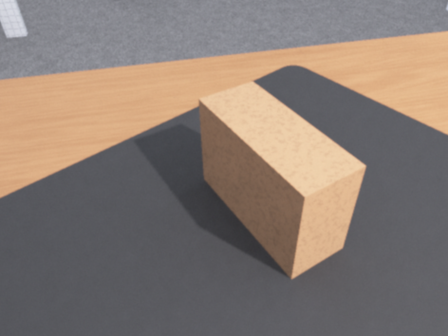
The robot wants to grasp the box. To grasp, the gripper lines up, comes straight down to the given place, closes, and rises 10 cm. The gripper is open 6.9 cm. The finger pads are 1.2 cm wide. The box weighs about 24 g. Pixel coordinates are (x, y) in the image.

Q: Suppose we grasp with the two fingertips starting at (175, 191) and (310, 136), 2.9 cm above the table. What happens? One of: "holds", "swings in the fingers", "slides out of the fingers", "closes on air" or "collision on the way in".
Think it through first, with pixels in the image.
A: Way in: clear.
The fingers overlap it by 1.9 cm from their tips.
Width at the pads: 2.8 cm
Once gripped, the pads press on it head-on.
Weight: about 24 g
Center of mass: (270, 173), 0.6 cm horizontally from the middle of where it's gripped
The pads can hold that.
Answer: holds
